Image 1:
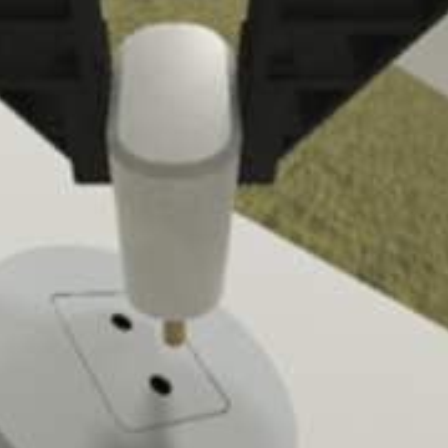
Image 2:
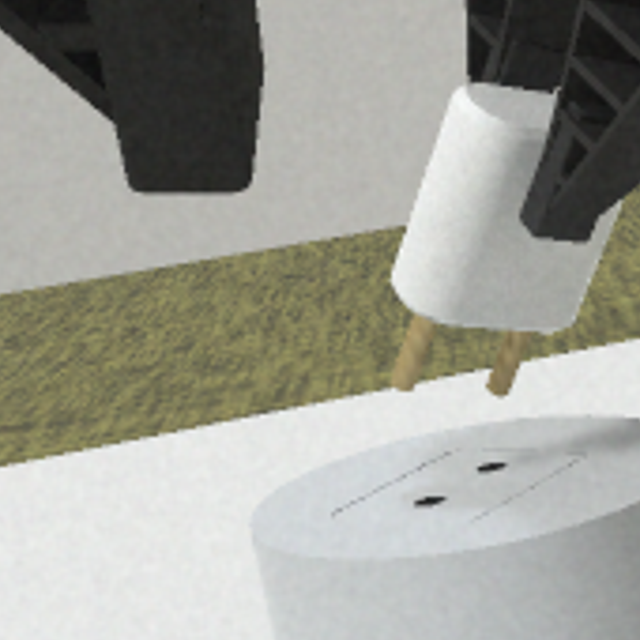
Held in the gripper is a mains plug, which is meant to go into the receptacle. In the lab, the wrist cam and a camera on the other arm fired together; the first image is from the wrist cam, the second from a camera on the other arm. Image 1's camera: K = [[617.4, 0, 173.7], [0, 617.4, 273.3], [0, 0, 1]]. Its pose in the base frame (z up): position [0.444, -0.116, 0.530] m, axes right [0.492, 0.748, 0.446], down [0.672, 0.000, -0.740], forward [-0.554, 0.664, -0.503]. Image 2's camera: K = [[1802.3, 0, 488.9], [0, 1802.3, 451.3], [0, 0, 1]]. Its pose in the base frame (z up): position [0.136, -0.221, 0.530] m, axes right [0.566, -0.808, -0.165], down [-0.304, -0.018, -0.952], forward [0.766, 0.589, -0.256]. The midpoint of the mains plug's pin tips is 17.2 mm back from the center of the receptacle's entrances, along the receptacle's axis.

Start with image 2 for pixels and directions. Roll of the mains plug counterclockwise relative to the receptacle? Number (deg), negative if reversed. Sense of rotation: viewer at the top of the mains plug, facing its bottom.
-29
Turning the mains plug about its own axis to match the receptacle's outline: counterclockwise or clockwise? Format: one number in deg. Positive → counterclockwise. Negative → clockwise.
+29
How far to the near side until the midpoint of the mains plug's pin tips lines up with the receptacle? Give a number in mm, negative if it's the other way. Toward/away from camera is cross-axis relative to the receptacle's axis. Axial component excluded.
+0.2
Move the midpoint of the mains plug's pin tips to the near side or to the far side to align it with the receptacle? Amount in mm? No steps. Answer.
near side, 0.2 mm
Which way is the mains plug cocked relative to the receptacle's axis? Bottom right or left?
left
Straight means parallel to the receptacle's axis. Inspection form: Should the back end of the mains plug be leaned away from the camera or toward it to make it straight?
The back end should be leaned 19° away from the camera.
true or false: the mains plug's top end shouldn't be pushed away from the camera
false
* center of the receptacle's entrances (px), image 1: (140, 352)
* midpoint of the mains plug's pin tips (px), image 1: (174, 299)
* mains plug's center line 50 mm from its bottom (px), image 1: (174, 106)
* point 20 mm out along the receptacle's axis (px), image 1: (180, 287)
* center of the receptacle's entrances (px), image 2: (461, 484)
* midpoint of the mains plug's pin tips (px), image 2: (449, 389)
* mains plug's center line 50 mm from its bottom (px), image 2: (546, 131)
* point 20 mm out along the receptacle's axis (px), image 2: (441, 374)
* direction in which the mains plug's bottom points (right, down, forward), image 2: [-0.32, 0.81, 0.49]
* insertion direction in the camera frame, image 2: [0.17, 0.95, 0.26]
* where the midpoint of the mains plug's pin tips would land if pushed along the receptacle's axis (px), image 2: (466, 482)
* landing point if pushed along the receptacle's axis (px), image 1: (139, 355)
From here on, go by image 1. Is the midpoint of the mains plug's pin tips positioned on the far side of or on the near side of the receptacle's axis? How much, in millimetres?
near side, 1.0 mm
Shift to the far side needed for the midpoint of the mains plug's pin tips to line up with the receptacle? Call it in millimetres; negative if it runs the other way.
+1.0
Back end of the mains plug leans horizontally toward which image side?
Left
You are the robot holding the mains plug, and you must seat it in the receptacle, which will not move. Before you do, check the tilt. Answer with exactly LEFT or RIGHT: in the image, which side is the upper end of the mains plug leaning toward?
LEFT
